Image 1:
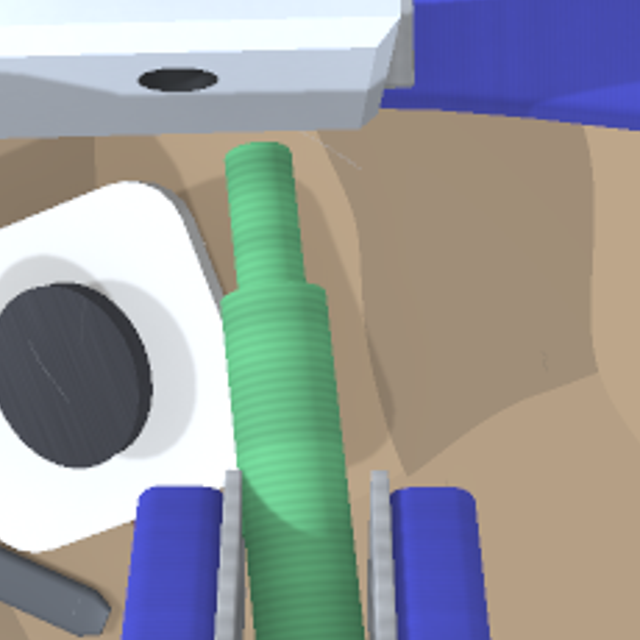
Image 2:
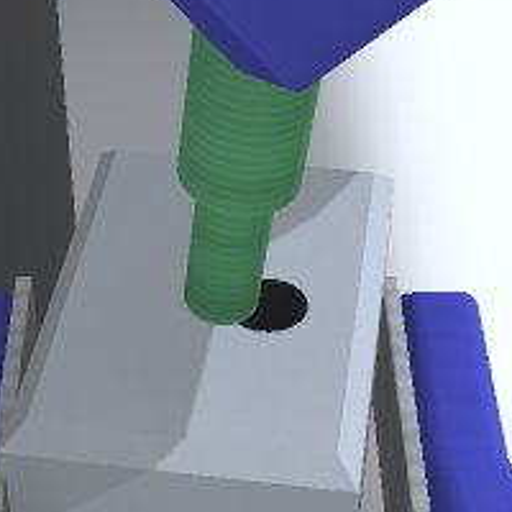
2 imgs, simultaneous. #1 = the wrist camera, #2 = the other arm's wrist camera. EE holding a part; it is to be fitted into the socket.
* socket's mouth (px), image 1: (177, 80)
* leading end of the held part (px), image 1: (257, 153)
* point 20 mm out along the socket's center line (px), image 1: (186, 365)
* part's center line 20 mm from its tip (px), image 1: (287, 427)
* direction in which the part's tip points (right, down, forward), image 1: [-0.11, -0.98, 0.16]
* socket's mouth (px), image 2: (267, 304)
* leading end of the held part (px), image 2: (220, 299)
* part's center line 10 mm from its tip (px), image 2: (238, 182)
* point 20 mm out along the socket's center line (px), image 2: (274, 51)
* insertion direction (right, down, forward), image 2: [0.00, 0.74, 0.67]
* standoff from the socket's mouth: 4.7 mm
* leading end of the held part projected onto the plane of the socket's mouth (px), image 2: (220, 353)
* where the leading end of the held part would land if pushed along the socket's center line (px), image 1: (255, 88)
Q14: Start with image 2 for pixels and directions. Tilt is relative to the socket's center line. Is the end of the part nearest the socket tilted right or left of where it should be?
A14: left
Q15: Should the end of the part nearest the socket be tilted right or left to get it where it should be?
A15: right
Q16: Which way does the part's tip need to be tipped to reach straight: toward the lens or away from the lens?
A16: Toward the lens, by 4.8°.
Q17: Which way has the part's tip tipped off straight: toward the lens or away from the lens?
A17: Away from the lens, by 4.8°.
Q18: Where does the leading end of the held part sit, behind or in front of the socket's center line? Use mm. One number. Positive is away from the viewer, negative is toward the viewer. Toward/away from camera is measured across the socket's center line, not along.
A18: -5.0
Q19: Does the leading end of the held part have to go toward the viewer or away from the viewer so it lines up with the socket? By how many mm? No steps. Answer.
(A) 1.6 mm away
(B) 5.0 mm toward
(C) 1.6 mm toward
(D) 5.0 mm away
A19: D
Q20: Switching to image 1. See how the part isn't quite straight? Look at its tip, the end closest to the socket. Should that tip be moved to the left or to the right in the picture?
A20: Right
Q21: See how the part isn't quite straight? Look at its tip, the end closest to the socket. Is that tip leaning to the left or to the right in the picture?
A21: Left
